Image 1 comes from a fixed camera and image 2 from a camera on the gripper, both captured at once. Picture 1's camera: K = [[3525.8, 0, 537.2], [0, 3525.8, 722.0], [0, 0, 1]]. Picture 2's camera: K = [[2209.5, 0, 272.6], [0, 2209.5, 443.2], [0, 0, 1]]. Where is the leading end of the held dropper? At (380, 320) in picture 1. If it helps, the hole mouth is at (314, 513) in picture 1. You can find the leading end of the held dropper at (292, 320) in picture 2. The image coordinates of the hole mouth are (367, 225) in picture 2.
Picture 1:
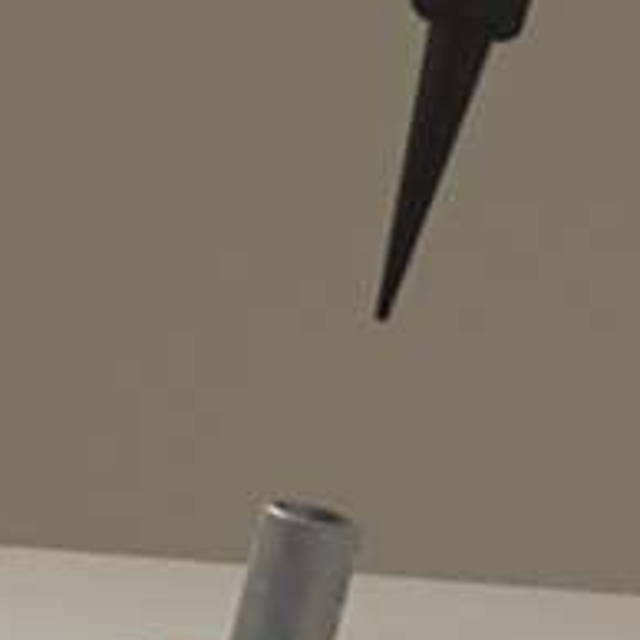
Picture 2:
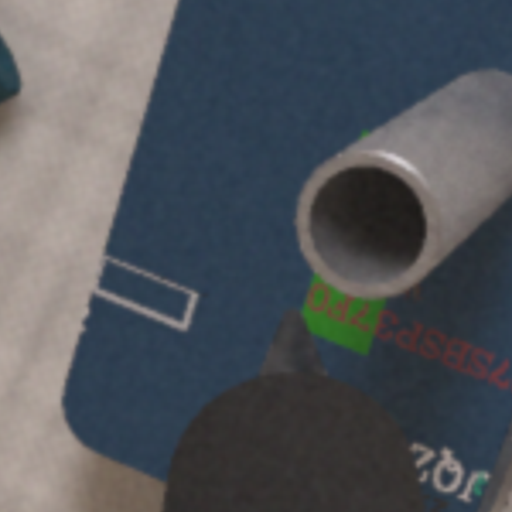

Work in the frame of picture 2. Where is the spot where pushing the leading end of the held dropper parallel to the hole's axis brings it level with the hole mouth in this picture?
(380, 248)
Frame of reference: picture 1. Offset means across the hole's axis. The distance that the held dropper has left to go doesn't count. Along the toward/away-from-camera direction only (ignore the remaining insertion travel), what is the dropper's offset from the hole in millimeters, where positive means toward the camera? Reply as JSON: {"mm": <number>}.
{"mm": -1.2}
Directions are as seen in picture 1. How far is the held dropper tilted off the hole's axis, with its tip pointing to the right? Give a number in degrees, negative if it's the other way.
-1
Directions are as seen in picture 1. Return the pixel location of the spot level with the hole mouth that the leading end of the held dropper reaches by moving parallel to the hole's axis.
(330, 516)
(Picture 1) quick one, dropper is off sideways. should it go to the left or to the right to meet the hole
to the left
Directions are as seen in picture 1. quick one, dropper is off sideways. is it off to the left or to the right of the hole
to the right
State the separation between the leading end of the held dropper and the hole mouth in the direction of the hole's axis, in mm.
29.5
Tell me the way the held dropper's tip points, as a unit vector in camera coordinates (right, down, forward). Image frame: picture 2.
[0.01, -0.30, 0.95]
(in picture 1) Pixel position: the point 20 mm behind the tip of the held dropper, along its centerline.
(417, 188)
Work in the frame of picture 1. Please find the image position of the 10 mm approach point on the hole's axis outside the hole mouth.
(331, 447)
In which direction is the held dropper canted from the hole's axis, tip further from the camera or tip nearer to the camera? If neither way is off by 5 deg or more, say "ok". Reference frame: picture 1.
Nearer
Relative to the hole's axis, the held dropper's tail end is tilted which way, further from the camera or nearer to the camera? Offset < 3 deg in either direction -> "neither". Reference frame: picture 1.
Further
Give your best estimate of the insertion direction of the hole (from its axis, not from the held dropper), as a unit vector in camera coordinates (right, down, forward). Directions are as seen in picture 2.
[0.30, -0.29, 0.91]
